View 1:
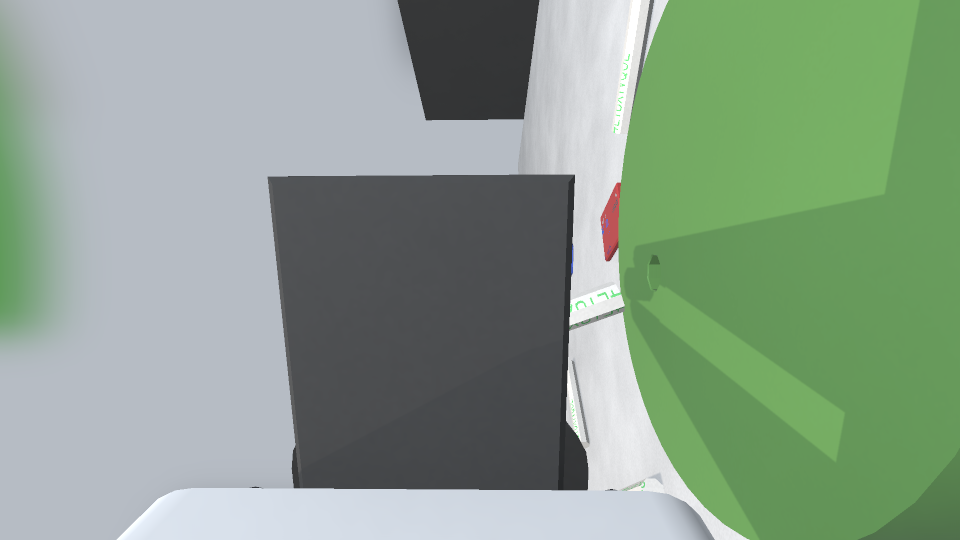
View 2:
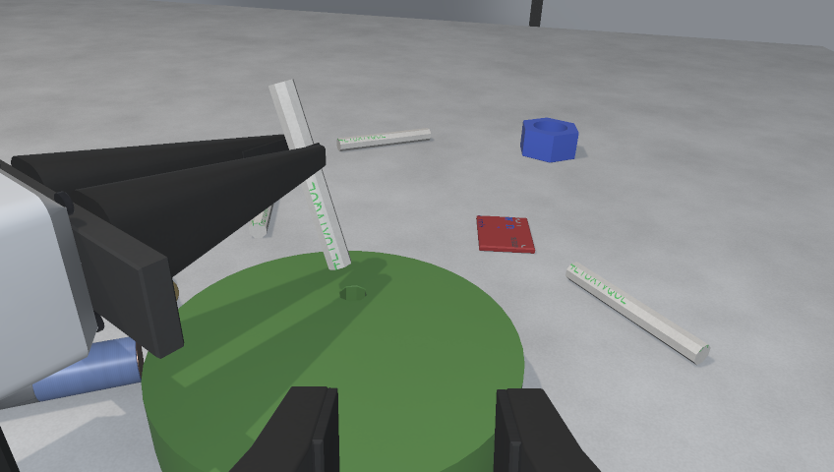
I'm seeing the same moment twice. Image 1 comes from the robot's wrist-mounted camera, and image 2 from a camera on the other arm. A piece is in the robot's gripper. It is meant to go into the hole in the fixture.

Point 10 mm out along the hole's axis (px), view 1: [613, 273]
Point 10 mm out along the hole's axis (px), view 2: [352, 267]
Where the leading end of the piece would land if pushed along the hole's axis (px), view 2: [340, 285]
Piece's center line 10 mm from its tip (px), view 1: [580, 309]
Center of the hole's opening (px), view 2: [353, 293]
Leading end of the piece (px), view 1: [618, 296]
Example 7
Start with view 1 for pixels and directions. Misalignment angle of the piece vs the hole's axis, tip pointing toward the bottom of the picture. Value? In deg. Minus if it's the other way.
-20
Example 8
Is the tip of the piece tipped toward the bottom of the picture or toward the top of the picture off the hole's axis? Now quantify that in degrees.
Up, 20°
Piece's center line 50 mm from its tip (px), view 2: [292, 117]
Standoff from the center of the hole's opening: 0.0083 m
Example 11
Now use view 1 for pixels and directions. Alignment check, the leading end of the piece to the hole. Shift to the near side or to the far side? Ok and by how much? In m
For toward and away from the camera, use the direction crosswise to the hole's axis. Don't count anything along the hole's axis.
Near side, 0.0020 m
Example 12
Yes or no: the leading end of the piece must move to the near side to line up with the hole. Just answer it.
Yes
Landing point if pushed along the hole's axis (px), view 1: [651, 296]
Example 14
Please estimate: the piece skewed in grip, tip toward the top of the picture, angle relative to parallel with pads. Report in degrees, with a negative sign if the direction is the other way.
20
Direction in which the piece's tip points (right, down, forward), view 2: [0.26, 0.92, 0.30]
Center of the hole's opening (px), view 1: [653, 273]
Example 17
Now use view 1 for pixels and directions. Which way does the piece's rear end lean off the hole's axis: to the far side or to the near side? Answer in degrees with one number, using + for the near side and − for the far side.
-3
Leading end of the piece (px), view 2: [340, 264]
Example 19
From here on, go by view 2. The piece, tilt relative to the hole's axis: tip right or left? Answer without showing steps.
Right
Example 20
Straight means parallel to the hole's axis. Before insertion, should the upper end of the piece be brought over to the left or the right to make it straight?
right
